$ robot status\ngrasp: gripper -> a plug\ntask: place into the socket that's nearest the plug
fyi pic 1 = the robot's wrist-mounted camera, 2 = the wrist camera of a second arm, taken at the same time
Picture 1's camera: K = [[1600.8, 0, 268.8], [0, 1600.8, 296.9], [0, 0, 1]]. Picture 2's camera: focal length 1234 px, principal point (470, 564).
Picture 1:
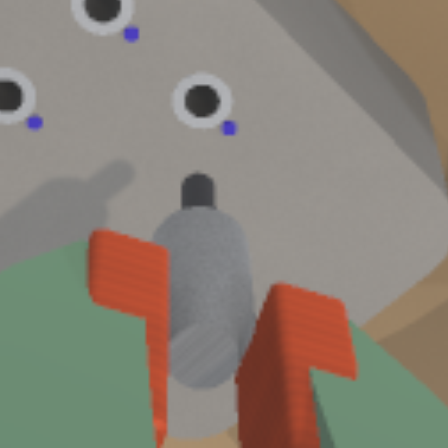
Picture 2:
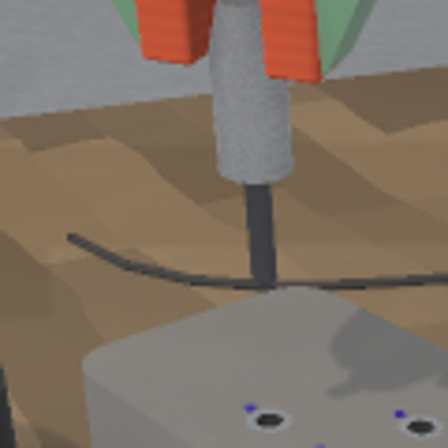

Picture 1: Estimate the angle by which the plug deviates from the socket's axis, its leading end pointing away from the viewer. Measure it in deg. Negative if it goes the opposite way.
4

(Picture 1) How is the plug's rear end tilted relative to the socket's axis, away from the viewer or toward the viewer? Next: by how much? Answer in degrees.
toward, 4°

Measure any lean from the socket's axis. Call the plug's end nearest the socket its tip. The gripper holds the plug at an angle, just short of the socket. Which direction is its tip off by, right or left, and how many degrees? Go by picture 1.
Left, 2 degrees

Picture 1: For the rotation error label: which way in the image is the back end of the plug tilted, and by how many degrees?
Right, 2°
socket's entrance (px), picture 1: (202, 101)
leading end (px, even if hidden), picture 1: (197, 186)
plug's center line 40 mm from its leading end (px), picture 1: (202, 350)
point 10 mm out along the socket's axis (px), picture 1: (200, 133)
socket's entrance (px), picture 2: (269, 420)
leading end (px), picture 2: (264, 281)
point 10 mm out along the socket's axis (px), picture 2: (267, 366)
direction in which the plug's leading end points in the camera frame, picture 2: [-0.04, 0.76, 0.65]
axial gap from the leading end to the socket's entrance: 24.5 mm
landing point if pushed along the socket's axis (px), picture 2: (269, 420)
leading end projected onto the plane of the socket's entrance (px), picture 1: (202, 101)
